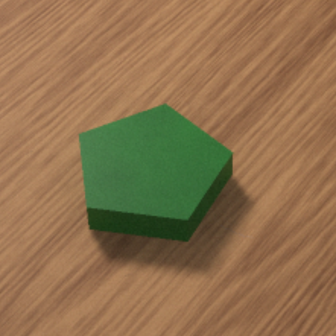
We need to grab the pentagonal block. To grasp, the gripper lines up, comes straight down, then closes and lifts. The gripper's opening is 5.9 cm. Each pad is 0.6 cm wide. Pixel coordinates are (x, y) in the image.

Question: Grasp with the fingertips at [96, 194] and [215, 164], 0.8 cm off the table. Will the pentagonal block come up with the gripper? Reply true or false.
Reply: false
